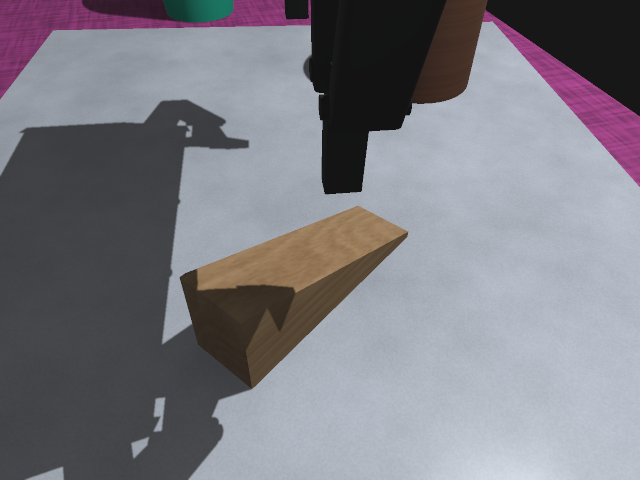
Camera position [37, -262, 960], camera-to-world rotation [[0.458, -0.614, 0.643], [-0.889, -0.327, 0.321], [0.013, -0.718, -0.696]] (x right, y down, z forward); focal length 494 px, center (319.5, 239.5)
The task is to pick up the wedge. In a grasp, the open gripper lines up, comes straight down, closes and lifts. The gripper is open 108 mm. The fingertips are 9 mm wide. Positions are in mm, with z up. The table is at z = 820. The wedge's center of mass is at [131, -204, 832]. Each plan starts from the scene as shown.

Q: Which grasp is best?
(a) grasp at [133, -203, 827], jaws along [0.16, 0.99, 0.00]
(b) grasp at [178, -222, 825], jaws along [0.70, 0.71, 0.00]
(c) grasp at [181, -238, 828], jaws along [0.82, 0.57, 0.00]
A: (a)

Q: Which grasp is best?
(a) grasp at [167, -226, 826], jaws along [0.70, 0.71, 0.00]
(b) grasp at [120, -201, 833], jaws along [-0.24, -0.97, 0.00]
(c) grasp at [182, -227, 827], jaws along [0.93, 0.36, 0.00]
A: (b)
